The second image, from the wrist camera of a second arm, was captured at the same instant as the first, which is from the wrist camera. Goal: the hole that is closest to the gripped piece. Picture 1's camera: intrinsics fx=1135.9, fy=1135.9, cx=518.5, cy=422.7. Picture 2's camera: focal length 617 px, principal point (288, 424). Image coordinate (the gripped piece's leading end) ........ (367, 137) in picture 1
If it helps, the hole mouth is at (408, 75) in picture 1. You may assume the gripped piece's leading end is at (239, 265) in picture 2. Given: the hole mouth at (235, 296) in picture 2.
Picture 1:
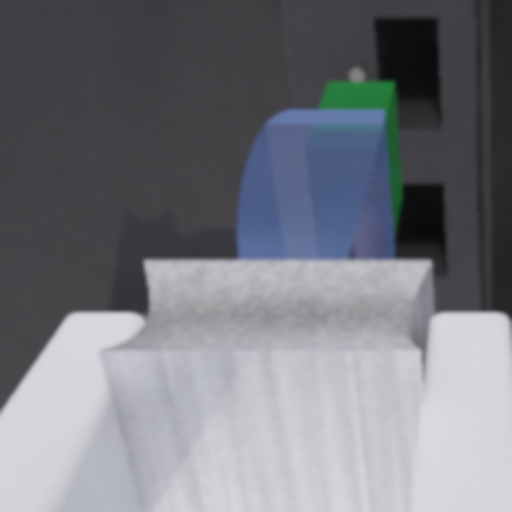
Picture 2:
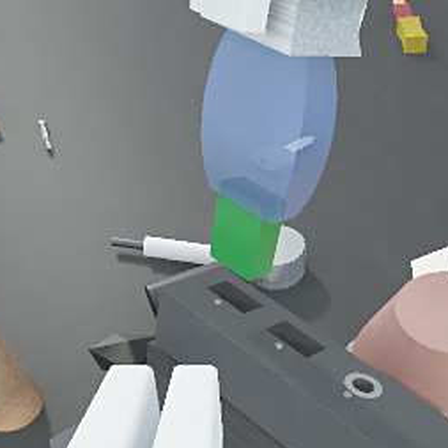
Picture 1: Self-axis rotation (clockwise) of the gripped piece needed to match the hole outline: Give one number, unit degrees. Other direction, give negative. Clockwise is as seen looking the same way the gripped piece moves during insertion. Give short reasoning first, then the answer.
Across its tip, its midline runs from (337, 137) to (397, 137)
Matched to the hole, that would run from (337, 137) to (397, 137)
So it's rolled about 0°
Final answer: 0
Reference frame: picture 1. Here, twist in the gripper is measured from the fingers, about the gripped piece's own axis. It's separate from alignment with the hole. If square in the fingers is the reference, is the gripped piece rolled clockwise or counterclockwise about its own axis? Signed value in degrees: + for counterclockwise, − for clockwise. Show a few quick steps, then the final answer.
Across its tip, its midline runs from (337, 137) to (397, 137)
Square in the fingers, that would run from (337, 137) to (397, 137)
So it's rolled about 0°
Final answer: 0
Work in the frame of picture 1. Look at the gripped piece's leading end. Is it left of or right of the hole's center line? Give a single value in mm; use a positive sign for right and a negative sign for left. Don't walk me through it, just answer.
-3.4
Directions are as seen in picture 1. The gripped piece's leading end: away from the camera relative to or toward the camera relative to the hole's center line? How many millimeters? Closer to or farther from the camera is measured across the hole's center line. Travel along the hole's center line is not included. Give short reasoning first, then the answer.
Picture 1: tip at (367, 137), hole at (408, 75)
Picture 2: tip at (239, 265), hole at (235, 296)
Let g be the gap along the axis, d the offset away from picture 1's camera, and s the offset to the right in picture 1
s ≈ -3.4 mm
In picture 1 it looks 8.7 mm out along the axis: 0.37 g + 0.93 d + 0.03 s = 8.7
In picture 2 it looks 8.3 mm out along the axis: 0.87 g - 0.41 d + 0.28 s = 8.3
Solving: g = 12.7 mm, d = 4.4 mm
Final answer: Away, 4.4 mm
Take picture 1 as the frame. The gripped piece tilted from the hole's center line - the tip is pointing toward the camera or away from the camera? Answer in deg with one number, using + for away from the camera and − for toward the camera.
0
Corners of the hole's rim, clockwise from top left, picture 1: (373, 17), (437, 17), (442, 129), (381, 129)
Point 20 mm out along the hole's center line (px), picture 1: (396, 136)
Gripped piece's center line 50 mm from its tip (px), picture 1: (311, 358)
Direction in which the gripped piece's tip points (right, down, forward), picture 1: [0.00, -0.61, 0.79]
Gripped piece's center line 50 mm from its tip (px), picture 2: (278, 56)
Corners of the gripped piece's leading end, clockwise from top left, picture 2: (210, 255), (231, 250), (268, 274), (248, 281)
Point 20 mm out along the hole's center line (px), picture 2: (247, 231)
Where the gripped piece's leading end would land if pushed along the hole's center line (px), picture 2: (231, 306)
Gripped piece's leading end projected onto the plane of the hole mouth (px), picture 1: (377, 98)
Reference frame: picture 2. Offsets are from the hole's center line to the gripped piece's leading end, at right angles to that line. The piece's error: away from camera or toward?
Toward the camera.
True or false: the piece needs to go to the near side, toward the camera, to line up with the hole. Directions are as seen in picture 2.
False
